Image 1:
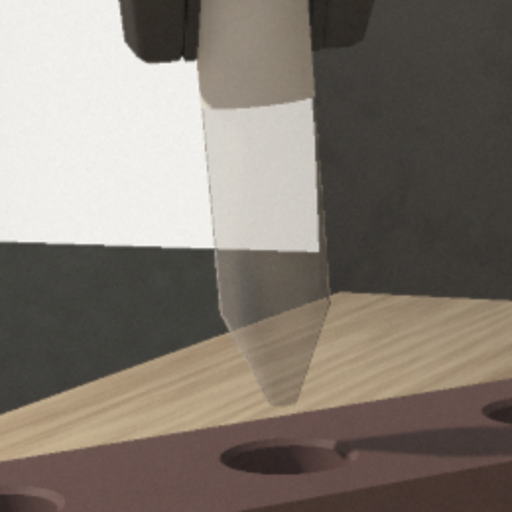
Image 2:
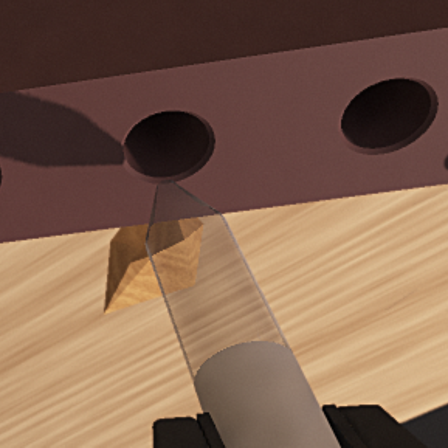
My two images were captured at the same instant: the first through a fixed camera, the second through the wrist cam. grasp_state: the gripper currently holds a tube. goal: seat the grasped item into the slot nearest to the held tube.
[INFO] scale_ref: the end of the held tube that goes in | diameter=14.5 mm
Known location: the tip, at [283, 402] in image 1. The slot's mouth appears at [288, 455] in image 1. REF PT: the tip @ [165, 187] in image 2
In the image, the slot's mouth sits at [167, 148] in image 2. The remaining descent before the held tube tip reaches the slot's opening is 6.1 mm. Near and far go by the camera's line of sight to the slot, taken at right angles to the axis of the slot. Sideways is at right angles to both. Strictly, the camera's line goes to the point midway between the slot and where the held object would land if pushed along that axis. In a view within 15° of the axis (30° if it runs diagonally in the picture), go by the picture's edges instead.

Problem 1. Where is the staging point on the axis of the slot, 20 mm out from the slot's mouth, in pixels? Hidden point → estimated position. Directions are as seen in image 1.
[282, 306]
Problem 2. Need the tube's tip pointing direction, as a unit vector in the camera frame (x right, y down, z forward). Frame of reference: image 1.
[0.11, 0.97, 0.23]
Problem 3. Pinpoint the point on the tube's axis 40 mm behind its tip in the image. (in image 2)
[244, 373]
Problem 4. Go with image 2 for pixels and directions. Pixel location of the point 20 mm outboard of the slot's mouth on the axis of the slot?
[193, 223]
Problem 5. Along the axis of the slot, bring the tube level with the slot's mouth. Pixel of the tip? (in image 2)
[158, 165]
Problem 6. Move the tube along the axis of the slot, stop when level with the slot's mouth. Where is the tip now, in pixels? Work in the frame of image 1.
[284, 446]
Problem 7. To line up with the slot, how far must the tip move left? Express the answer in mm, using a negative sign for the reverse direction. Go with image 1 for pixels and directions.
-0.4
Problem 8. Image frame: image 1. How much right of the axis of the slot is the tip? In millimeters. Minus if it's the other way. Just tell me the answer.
-0.4
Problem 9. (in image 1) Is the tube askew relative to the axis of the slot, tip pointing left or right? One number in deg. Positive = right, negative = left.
2
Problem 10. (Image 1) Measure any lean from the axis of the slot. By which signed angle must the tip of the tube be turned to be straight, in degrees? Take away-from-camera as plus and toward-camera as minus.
-2°
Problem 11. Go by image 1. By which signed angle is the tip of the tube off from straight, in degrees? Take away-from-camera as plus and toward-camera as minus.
+2°
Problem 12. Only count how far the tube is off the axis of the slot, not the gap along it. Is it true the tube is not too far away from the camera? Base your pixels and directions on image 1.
No
